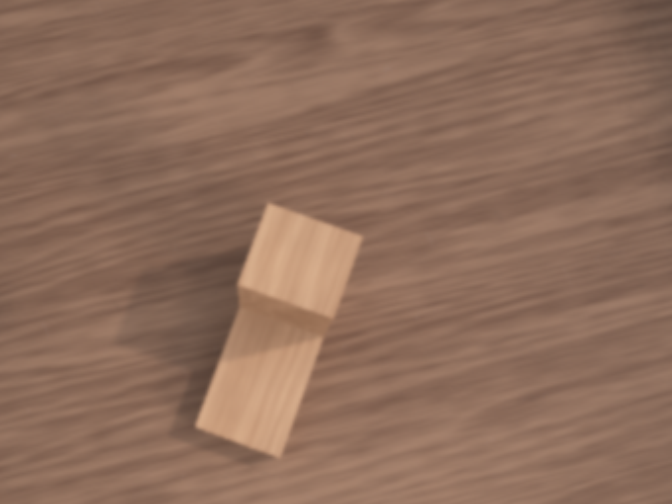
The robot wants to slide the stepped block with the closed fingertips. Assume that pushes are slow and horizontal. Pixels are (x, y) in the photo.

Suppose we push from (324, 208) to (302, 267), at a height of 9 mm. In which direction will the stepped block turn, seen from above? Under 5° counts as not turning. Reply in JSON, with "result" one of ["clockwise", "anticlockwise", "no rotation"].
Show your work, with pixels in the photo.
In the photo, it goes mostly down.
The center of mass is at (286, 307). Projected to the push's height, it's at (284, 314).
The push's line passes through the center of mass.
Pushing down, through the center of mass, slides it with almost no turn.
Answer: {"result": "no rotation"}
